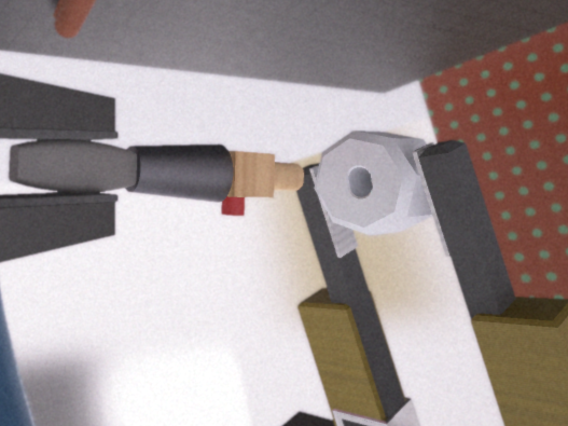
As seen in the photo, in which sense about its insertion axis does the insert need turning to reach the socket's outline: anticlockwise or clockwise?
anticlockwise
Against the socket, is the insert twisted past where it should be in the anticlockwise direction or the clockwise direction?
clockwise
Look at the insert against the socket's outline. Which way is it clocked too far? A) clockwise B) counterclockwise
A
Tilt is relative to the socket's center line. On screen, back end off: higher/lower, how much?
Higher, 3°
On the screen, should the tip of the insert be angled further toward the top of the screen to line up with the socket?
Yes
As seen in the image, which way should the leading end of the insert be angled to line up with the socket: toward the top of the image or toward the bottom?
top
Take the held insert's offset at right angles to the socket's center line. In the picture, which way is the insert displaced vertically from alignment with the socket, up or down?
Up
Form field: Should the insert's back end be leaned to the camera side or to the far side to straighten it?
The back end should be leaned 2° to the far side.
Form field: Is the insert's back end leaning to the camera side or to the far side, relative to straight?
The back end leans 2° to the camera side.
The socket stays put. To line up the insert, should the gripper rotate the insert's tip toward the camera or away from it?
Rotate the tip 2° toward the camera.
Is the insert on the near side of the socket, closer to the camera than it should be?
No
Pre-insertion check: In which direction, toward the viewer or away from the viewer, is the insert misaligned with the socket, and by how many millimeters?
Away from the viewer, 11.5 mm
